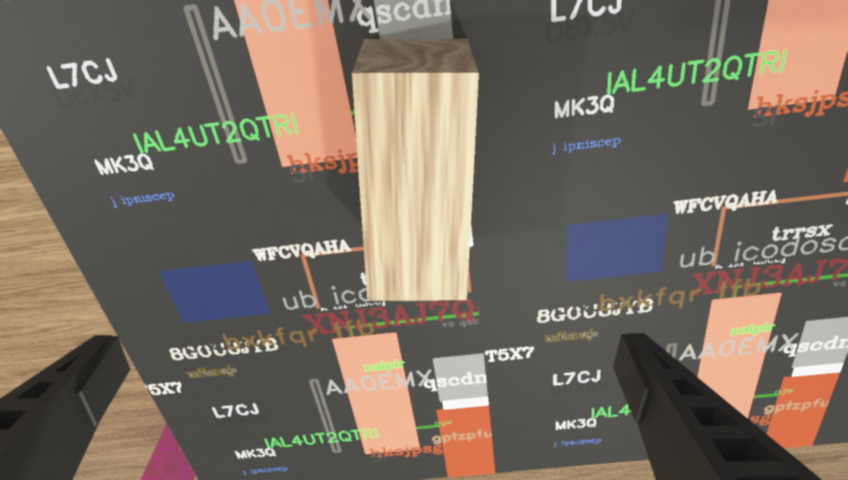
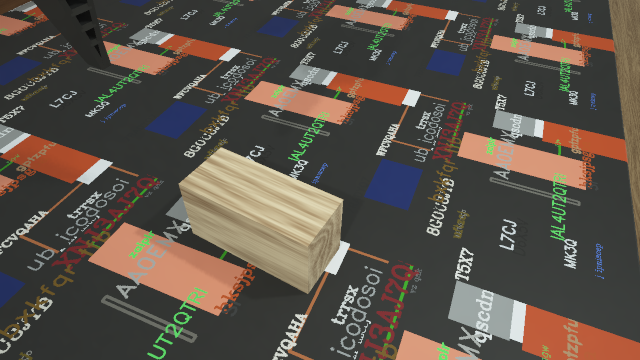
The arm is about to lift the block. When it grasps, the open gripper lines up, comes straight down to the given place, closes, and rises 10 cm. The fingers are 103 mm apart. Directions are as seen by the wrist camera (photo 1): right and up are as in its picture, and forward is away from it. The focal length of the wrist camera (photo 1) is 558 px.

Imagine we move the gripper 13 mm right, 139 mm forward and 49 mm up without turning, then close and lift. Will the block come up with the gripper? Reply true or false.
true
